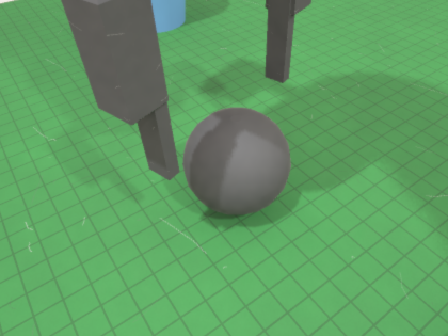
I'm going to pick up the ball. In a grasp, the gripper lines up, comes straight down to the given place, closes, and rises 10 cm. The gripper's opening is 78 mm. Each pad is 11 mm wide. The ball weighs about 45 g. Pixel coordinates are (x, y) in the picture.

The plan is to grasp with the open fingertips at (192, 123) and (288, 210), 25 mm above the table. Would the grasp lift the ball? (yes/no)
yes
